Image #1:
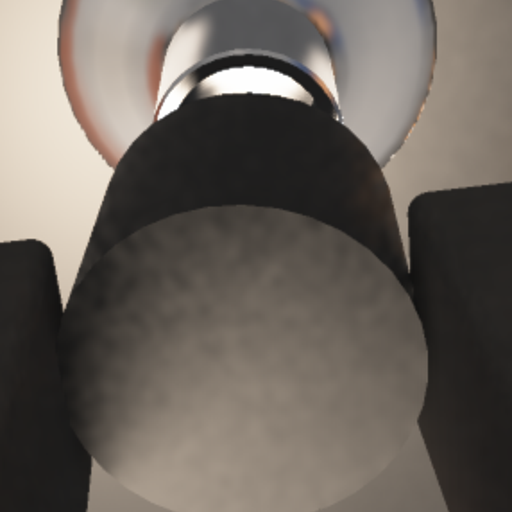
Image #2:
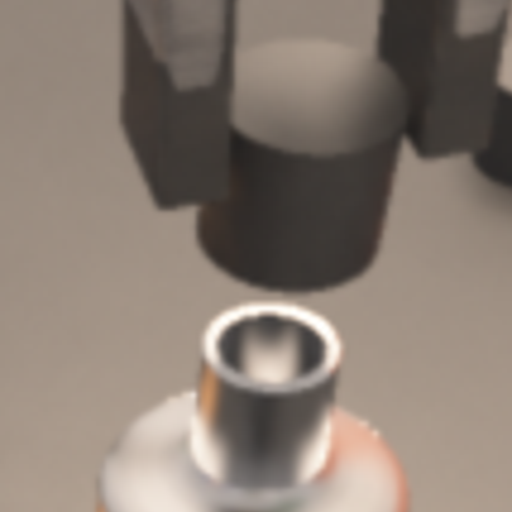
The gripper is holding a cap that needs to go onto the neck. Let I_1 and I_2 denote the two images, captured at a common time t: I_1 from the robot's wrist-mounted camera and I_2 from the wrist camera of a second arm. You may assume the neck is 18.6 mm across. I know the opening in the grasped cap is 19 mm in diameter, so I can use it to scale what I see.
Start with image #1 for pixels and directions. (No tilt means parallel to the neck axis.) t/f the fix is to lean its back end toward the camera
false
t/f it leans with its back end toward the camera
true
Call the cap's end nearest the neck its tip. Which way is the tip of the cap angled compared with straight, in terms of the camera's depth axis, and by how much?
Away from the camera, 3°
